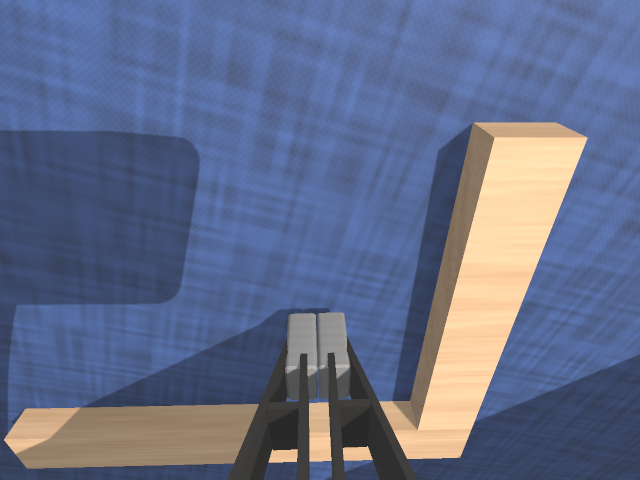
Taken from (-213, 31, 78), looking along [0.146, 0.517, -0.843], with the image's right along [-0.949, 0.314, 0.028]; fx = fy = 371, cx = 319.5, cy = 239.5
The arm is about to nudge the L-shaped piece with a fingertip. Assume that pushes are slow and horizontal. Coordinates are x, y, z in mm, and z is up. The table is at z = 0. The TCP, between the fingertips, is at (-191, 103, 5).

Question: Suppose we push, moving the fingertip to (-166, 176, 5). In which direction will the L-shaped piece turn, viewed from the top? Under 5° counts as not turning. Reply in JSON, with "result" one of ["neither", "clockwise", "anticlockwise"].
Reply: {"result": "neither"}
